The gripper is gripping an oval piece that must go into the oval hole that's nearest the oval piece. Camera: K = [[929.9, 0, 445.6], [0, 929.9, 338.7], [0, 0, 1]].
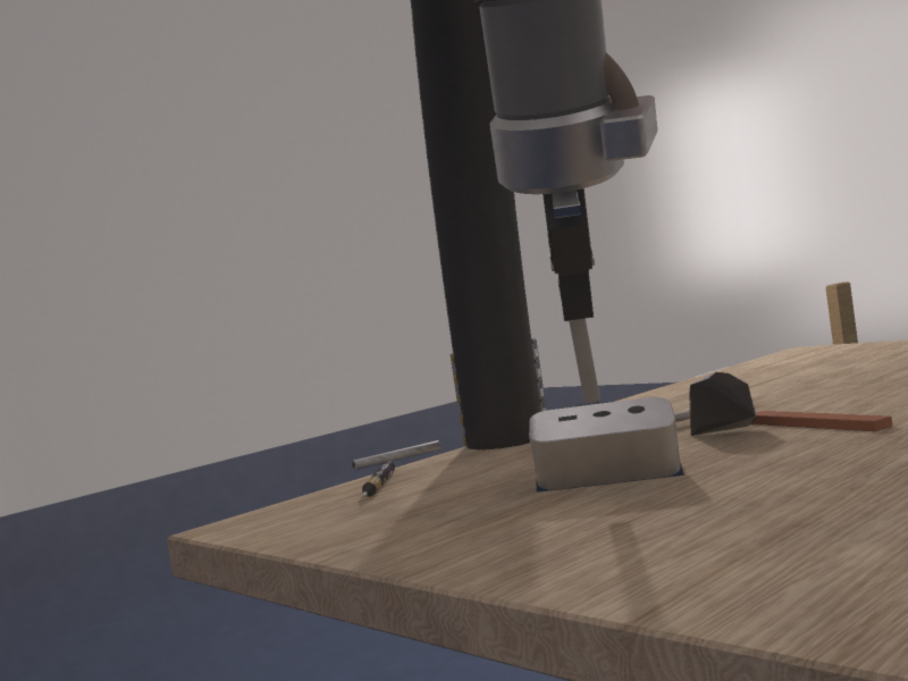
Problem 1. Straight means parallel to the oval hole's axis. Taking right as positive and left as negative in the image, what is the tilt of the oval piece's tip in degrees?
2.1°
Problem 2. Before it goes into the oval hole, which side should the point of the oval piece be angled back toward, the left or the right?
It should be angled back toward the left.
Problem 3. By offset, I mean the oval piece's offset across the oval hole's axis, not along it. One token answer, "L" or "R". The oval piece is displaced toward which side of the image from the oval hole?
L
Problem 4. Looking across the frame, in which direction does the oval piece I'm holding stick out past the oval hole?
To the left.
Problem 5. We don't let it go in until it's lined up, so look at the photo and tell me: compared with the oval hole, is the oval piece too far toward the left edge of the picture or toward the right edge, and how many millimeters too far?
Toward the left edge, 4.9 mm
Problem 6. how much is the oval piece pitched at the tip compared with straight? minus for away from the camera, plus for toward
+3.7°
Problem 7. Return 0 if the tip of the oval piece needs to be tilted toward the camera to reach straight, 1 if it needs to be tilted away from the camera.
1
